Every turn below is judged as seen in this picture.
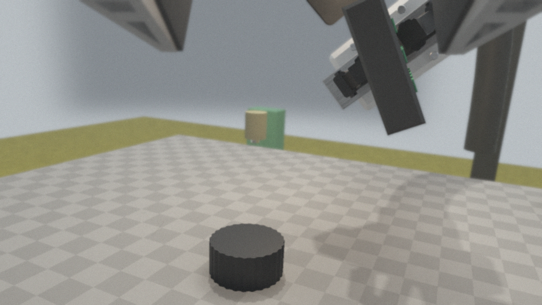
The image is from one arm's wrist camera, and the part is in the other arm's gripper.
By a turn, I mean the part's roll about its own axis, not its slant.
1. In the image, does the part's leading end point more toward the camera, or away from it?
toward
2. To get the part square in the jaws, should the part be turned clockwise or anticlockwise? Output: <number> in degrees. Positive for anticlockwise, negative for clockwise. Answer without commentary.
15
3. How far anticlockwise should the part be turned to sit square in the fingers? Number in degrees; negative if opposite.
15
